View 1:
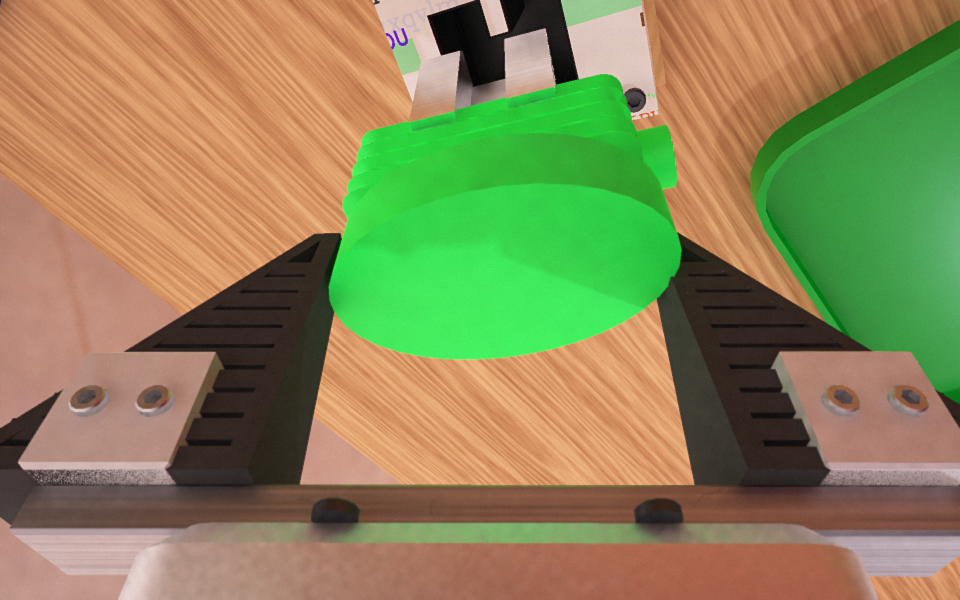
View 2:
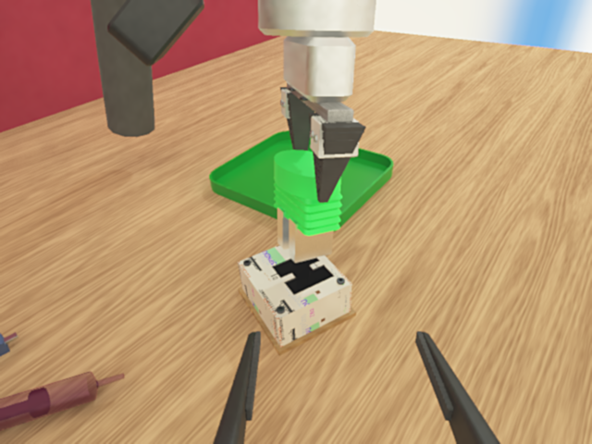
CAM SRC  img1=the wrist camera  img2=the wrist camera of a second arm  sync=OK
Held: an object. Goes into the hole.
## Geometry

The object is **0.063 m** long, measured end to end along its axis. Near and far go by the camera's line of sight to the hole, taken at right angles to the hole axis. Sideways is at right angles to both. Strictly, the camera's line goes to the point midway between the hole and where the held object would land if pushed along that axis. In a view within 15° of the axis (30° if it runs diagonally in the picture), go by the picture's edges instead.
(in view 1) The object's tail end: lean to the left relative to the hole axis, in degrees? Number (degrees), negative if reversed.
-11

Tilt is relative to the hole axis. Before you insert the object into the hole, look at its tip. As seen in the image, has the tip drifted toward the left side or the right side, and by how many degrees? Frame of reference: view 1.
The left side, 11 degrees

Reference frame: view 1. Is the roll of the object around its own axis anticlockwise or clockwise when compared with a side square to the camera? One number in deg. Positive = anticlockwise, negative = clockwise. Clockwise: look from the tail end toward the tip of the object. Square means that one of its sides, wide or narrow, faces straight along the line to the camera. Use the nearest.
14

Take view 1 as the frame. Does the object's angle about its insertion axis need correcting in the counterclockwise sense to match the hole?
Yes.

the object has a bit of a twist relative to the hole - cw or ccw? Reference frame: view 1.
cw

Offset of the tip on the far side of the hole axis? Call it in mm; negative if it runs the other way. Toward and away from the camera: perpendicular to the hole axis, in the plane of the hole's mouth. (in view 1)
1.7

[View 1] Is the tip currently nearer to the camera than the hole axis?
No

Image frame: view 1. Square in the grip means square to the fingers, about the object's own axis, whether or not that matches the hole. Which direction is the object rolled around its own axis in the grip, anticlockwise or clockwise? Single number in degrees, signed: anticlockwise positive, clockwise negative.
14

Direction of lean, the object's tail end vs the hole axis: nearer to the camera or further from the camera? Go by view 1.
Further

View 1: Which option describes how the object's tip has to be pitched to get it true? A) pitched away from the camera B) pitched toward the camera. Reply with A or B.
A
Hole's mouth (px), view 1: (508,63)
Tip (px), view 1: (498,100)
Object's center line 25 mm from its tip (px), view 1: (498,157)
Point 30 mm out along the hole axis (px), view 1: (487,107)
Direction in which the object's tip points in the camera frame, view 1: [0.00, -0.71, 0.70]
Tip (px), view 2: (304,249)
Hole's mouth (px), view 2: (302,271)
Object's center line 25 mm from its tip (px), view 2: (305,216)
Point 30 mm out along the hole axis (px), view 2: (300,239)
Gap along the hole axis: 20.2 mm
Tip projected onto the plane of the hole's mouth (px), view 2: (305,270)
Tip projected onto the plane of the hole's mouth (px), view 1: (510,72)
